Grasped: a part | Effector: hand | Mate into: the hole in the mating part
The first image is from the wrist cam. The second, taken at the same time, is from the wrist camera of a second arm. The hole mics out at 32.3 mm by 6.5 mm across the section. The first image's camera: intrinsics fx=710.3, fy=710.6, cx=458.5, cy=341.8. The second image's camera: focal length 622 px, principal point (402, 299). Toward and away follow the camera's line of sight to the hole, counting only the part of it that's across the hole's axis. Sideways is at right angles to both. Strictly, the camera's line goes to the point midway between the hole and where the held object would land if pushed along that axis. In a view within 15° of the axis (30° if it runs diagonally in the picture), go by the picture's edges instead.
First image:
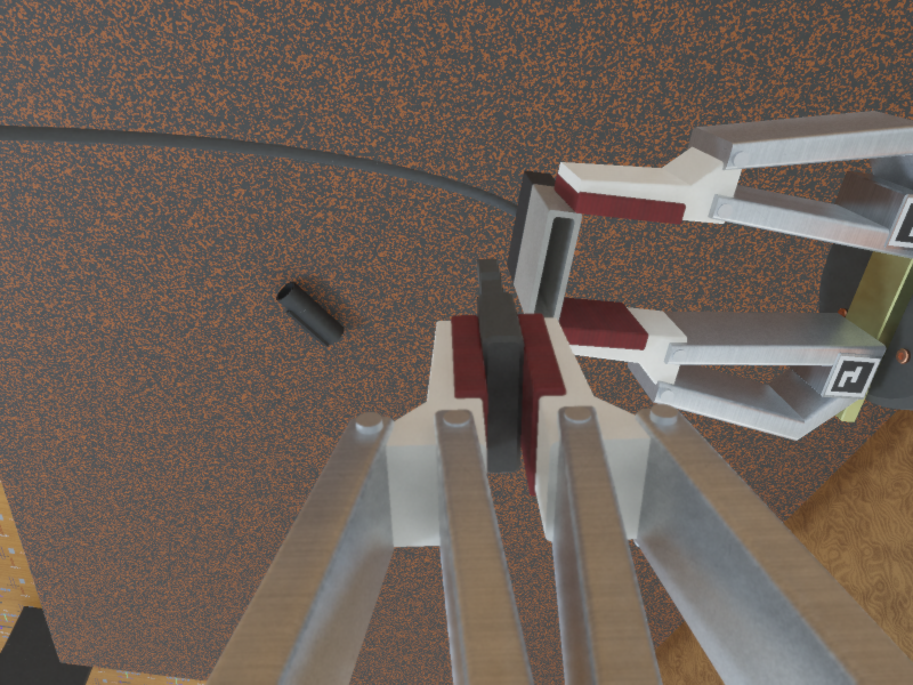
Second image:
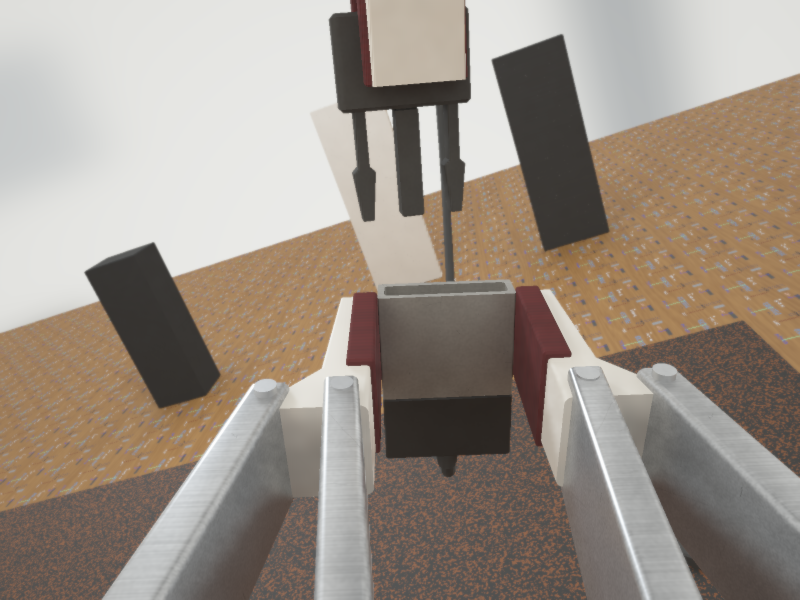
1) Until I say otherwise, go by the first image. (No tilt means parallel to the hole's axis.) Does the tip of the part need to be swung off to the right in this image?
No.

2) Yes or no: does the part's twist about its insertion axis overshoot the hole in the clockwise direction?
No

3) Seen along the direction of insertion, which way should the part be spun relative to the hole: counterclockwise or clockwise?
It should be spun clockwise.

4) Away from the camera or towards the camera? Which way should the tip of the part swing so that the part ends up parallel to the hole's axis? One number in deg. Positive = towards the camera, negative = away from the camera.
-1
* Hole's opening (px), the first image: (553, 269)
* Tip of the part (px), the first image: (486, 305)
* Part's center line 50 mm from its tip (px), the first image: (501, 402)
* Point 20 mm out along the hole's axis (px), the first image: (566, 295)
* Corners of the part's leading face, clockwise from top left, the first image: (476, 259), (497, 258), (496, 349), (476, 350)
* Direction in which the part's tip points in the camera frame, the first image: [-0.03, -0.47, 0.88]
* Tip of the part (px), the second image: (411, 214)
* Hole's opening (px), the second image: (445, 288)
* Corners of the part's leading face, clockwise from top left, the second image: (361, 217), (457, 206), (462, 210), (363, 222)
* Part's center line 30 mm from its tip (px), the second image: (404, 104)
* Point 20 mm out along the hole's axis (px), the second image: (444, 215)
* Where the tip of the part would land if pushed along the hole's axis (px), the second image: (413, 263)
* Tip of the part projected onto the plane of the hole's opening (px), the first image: (481, 286)

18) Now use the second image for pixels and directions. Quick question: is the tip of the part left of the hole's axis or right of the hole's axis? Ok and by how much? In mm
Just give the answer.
Left, 8.8 mm

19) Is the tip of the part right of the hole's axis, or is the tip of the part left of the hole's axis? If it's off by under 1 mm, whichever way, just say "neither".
Left

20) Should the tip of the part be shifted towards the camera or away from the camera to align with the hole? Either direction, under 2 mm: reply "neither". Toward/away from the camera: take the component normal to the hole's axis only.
Towards

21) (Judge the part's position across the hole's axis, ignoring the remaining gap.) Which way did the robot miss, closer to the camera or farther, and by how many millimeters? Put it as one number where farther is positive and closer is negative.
+20.2 mm
